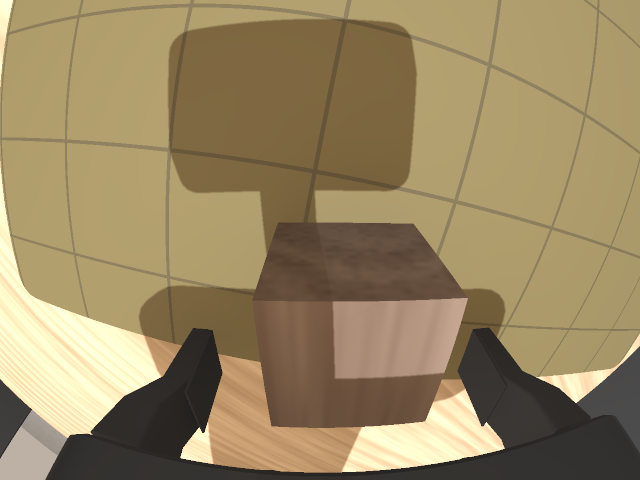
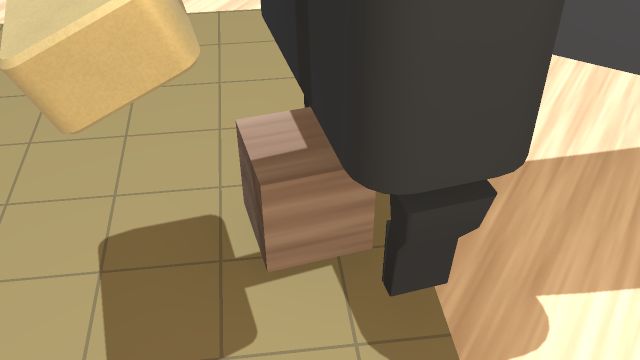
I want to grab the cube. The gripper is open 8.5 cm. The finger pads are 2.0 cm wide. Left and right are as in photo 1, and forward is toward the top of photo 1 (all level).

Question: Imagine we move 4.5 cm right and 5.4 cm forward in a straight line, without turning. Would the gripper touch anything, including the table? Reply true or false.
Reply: true
